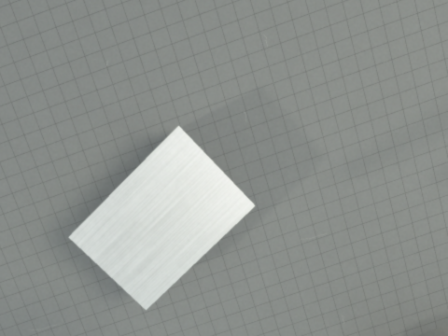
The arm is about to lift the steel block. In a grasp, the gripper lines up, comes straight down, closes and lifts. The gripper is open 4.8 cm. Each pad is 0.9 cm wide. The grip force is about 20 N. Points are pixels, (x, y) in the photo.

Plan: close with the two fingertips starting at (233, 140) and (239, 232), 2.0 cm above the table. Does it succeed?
No.
